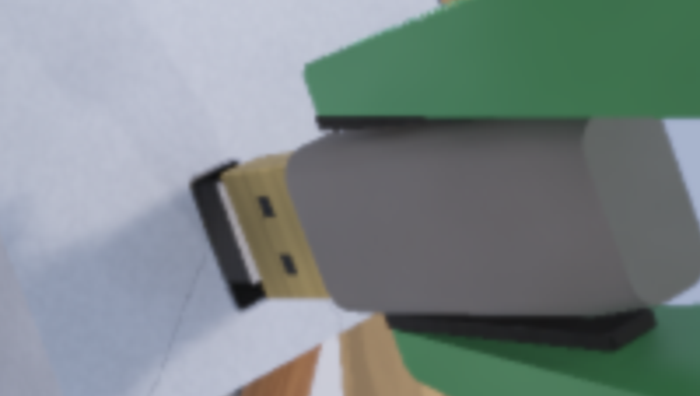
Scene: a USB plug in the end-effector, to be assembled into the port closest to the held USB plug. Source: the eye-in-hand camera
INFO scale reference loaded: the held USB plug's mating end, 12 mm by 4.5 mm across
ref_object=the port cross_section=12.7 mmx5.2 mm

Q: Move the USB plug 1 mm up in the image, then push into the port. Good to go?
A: Not yet. That move goes the wrong way. Swing the USB plug's rear end 3° down in the image, pivoting on its tip. Move the USB plug 1 mm down in the image. Then slide it straight in.

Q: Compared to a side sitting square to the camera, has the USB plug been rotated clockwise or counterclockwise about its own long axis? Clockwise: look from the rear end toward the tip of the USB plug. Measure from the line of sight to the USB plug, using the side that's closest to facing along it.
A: counterclockwise

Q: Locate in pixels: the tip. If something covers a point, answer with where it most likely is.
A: [263, 228]

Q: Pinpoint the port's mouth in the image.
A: [237, 235]

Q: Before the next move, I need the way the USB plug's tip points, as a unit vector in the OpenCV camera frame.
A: [-0.41, 0.05, 0.91]

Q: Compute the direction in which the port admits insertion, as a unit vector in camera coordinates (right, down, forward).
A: [-0.43, 0.00, 0.90]

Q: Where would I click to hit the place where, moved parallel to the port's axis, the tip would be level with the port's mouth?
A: [241, 227]

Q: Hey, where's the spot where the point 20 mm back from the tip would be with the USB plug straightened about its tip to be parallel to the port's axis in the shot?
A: [403, 230]
